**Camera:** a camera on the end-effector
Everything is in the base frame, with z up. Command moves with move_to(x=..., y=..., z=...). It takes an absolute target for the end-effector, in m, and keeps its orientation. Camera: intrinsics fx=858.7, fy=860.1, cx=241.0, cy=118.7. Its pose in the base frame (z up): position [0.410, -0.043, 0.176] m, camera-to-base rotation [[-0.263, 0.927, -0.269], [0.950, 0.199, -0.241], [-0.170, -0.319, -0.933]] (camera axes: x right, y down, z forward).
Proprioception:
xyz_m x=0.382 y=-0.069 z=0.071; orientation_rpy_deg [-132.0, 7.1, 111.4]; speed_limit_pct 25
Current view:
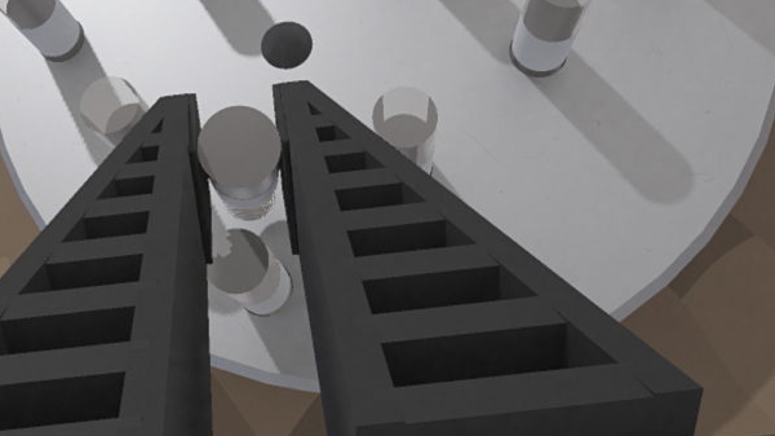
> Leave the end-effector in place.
move_to(x=0.382, y=-0.069, z=0.071)

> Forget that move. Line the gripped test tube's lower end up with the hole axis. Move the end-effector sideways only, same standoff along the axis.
move_to(x=0.350, y=-0.071, z=0.071)

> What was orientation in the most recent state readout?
[-132.0, 7.1, 111.4]
